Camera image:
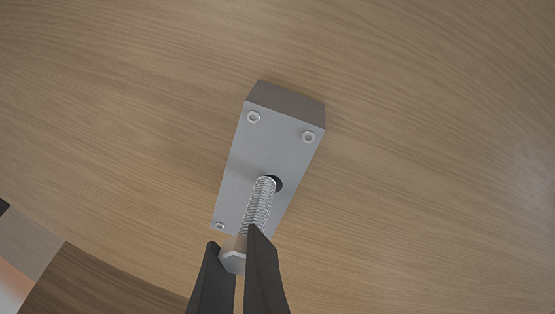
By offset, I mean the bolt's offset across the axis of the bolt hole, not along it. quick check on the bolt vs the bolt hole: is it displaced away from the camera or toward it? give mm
toward the camera, 1.8 mm
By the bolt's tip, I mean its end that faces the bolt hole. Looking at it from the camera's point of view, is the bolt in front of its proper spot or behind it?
front
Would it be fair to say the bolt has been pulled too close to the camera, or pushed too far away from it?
pulled
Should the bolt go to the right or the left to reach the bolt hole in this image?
The right
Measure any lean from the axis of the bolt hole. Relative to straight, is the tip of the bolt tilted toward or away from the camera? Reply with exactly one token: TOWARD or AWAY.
TOWARD
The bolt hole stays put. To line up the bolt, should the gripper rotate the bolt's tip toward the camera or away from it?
Rotate the tip 3° away from the camera.
